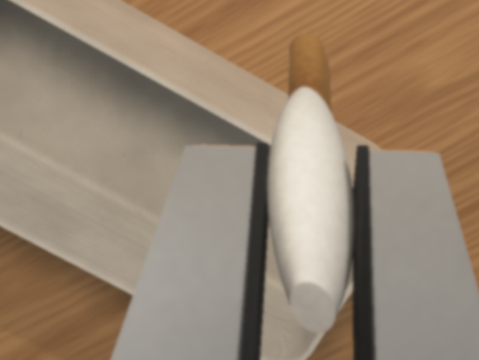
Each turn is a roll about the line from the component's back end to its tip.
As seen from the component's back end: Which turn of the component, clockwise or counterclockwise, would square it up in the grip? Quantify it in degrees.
17° clockwise
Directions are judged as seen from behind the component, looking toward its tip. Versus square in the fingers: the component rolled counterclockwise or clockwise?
Counterclockwise
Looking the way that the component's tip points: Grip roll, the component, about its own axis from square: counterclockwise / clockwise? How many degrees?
17° counterclockwise
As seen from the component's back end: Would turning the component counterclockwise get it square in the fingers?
No
